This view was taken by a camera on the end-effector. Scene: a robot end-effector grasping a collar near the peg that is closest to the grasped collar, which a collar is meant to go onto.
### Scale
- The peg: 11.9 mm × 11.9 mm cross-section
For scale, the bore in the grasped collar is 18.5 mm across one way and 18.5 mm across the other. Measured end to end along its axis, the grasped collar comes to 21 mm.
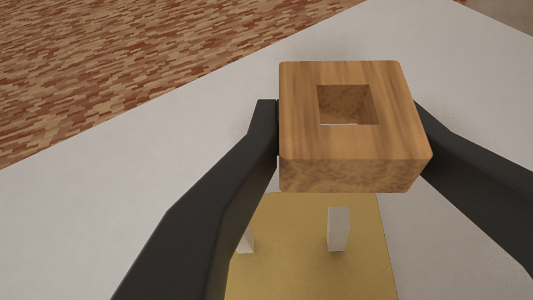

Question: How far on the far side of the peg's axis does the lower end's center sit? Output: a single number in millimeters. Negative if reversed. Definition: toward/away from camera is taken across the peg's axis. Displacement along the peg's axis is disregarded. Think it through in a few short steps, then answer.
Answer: Lower end at [336, 141], peg at [339, 215]
Gap along the axis ≈ 80.4 mm
Pushed straight on, it lands at [329, 224]
Its miss has a component of 10.0 px closer to the camera
Scale that way ≈ 1.55 px/mm
Offset = 10.0 / 1.55 = 6.5 mm
=> -6.5
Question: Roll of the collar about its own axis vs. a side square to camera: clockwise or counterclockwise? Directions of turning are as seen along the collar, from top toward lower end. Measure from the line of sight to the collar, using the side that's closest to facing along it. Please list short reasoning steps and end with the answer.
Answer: Across its lower end, its midline runs from [278, 141] to [394, 141]
Square to the camera, that would run from [281, 128] to [396, 156]
So it's rolled about 18° counterclockwise
=> counterclockwise
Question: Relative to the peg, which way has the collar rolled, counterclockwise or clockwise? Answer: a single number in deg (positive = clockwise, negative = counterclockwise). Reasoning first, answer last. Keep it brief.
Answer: Across its lower end, its midline runs from [278, 141] to [394, 141]
Matched to the peg, that would run from [278, 141] to [394, 141]
So it's rolled about 0°
=> 0
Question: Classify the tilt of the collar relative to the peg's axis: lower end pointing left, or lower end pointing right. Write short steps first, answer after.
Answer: Lower end at [336, 141]
20 mm back along its center line: [345, 105]
If it were straight, that would be at [339, 105]
The difference has a component of 6.3 px right
At about 3.05 px/mm, that's 6.3 / 3.05 = 2.1 mm
Its top leans asin(2.1 / 20) = 6° that way, so its lower end points left
=> left
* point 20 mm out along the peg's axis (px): [341, 200]
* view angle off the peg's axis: 25°
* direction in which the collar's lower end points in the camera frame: [0.03, 0.59, 0.81]
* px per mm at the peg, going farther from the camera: 1.5
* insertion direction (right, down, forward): [0.13, 0.59, 0.80]
